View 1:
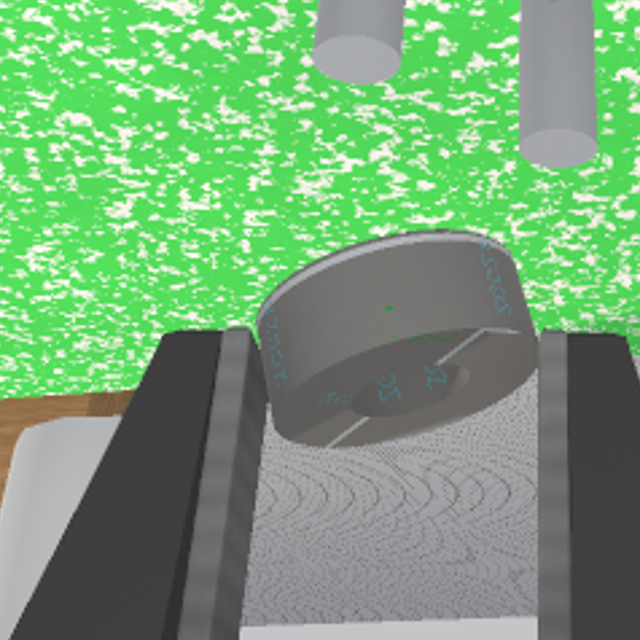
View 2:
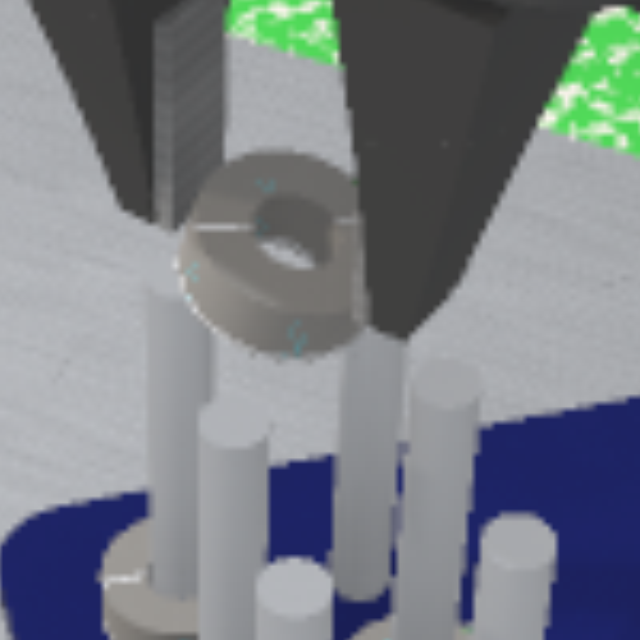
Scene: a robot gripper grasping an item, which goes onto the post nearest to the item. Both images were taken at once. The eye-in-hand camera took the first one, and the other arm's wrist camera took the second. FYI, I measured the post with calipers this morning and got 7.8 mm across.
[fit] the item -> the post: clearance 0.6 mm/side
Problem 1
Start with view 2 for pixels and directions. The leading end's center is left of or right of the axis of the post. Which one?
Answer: Right
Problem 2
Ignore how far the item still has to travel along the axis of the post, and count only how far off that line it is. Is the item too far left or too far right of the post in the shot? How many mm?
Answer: Right, 4.0 mm
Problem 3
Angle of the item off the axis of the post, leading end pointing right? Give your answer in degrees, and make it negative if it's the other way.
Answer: -14
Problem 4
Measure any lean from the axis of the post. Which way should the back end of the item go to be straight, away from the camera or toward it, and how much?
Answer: Away from the camera, 9 degrees.
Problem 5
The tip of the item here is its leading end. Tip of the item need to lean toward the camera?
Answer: Yes
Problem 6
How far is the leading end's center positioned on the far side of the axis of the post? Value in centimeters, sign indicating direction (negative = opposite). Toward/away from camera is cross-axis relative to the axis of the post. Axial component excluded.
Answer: -0.17
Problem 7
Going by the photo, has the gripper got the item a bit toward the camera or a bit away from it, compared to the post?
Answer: A bit toward the camera, 1.7 mm.
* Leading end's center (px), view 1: (387, 293)
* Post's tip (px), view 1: (356, 60)
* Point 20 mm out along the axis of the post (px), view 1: (336, 273)
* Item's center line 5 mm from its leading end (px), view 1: (401, 354)
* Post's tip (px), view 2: (233, 422)
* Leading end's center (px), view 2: (275, 280)
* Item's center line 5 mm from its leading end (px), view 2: (288, 249)
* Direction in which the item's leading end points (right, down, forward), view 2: [-0.29, 0.57, 0.77]
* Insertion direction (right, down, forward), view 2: [-0.05, 0.71, 0.70]
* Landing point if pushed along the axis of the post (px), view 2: (271, 434)
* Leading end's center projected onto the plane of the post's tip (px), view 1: (404, 56)
